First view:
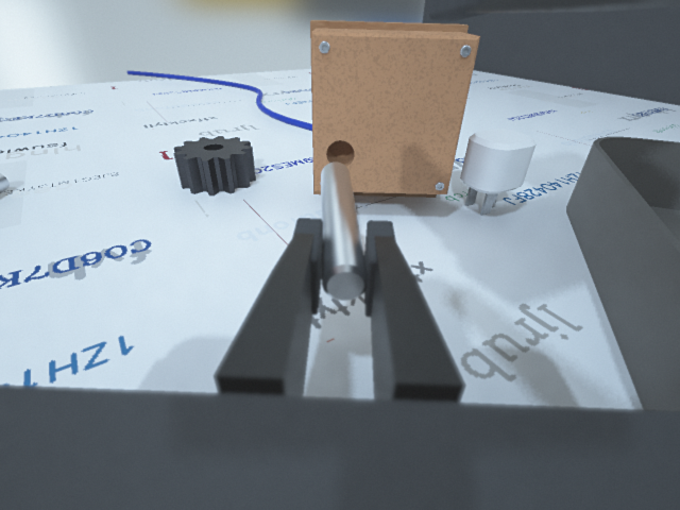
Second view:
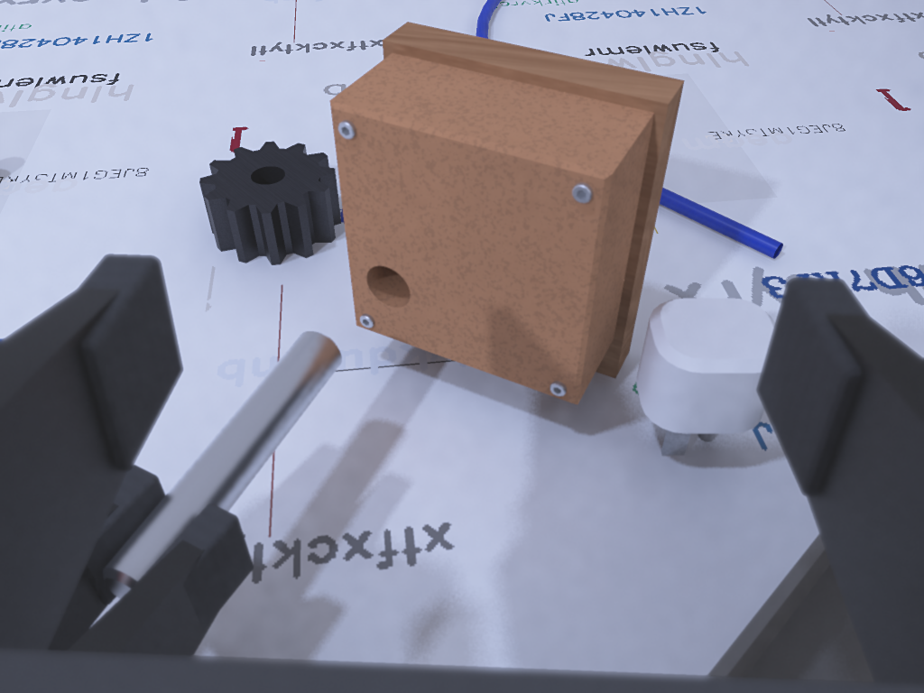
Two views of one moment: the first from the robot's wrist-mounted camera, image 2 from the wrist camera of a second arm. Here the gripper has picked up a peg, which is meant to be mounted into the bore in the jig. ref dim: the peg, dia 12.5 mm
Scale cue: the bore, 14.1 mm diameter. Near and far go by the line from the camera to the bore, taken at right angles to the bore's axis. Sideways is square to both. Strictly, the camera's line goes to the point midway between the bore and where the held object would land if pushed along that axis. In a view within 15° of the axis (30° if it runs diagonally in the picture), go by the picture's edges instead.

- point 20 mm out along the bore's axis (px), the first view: [340, 169]
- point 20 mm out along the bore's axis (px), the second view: [349, 330]
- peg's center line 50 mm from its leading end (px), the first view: [340, 235]
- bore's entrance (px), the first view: [340, 154]
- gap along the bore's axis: 29.1 mm
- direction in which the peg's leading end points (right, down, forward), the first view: [-0.05, -0.57, 0.82]
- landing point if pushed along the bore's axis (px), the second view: [381, 282]
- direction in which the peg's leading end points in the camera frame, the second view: [0.40, -0.64, 0.66]
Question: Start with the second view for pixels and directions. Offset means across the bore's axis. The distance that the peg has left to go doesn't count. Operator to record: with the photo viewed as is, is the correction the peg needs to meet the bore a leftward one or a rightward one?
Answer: Rightward
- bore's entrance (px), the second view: [388, 287]
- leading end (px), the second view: [323, 346]
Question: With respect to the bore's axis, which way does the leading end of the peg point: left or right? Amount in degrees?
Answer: left, 2.9°
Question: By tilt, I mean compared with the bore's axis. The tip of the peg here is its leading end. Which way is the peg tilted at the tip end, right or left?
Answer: Left
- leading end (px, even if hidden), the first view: [335, 174]
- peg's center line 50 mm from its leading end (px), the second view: [203, 495]
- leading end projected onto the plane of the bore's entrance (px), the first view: [336, 152]
